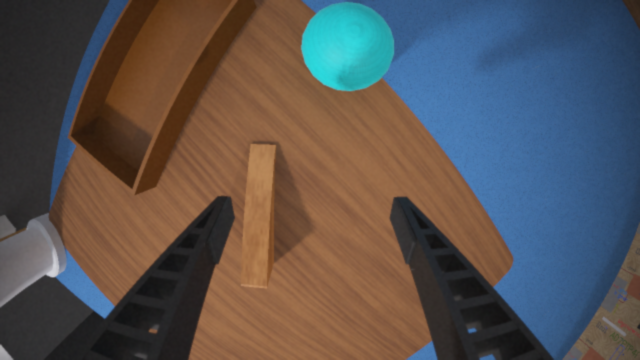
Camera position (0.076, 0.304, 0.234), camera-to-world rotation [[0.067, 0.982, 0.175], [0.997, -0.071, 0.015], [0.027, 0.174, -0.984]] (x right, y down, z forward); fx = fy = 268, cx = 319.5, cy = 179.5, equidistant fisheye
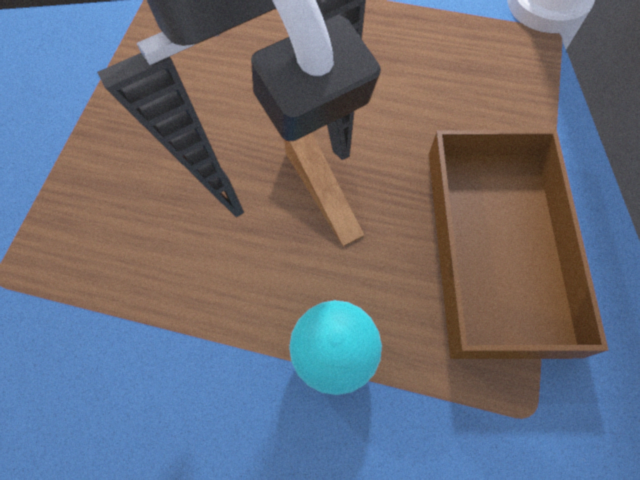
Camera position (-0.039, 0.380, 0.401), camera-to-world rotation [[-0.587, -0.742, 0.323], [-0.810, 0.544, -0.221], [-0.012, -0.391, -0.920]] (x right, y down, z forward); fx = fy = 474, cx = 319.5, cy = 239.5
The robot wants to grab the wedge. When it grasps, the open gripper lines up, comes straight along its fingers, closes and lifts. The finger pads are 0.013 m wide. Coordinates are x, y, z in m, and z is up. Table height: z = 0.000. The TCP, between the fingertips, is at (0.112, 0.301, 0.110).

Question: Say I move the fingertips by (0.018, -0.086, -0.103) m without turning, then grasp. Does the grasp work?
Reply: No

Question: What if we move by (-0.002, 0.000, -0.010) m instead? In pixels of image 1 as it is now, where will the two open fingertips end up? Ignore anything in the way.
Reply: (238, 199) and (385, 199)

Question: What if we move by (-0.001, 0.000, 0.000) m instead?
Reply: (233, 206) and (391, 206)

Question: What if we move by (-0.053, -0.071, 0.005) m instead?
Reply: (106, 119) and (233, 107)

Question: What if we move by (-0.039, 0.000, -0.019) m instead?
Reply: (235, 128) and (379, 129)
